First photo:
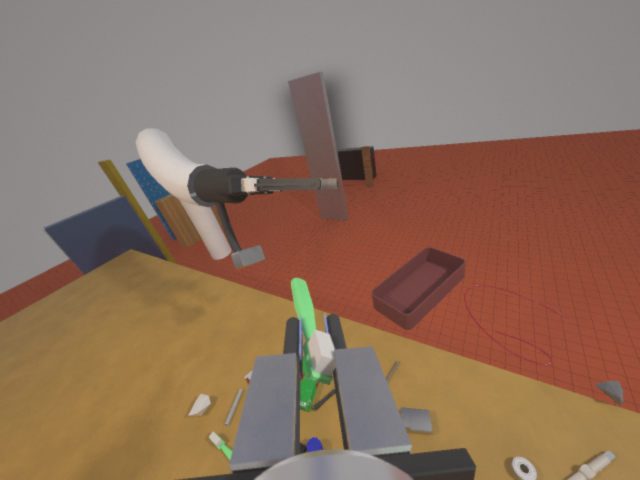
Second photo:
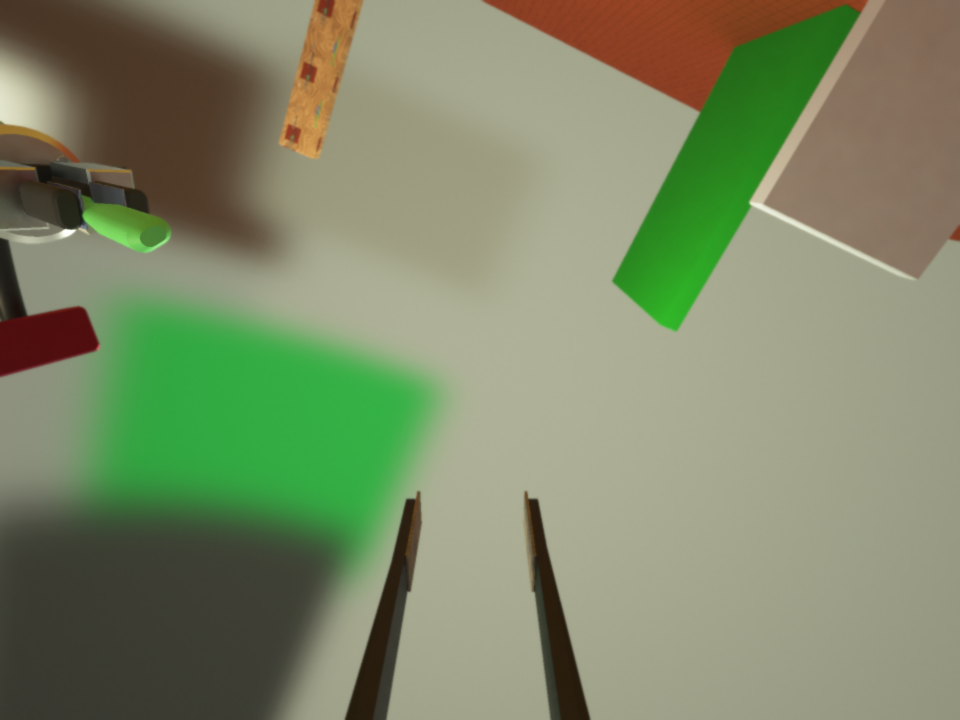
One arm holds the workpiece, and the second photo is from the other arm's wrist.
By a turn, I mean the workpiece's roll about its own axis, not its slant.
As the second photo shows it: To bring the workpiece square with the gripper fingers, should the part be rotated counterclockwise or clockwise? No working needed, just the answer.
clockwise

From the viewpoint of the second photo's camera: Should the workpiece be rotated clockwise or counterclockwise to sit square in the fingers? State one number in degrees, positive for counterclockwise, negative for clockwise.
-28

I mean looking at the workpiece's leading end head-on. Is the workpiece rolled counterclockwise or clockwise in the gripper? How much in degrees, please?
counterclockwise, 28°
